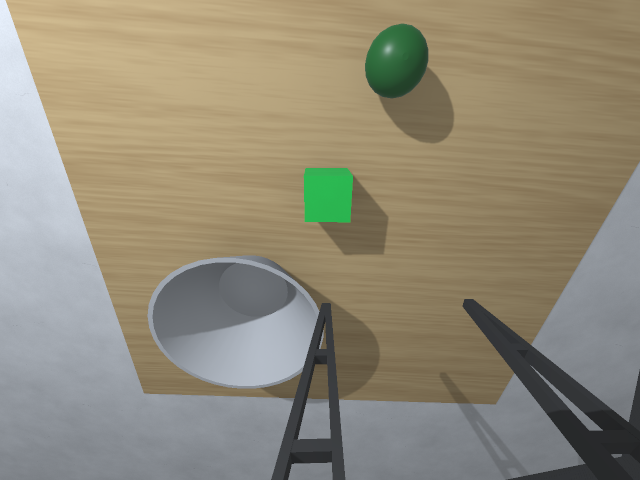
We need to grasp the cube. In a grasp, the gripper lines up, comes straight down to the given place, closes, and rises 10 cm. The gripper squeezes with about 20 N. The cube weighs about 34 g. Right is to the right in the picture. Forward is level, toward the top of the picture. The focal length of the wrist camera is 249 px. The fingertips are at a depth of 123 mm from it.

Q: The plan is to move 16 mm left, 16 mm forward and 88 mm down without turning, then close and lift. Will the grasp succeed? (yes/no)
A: no
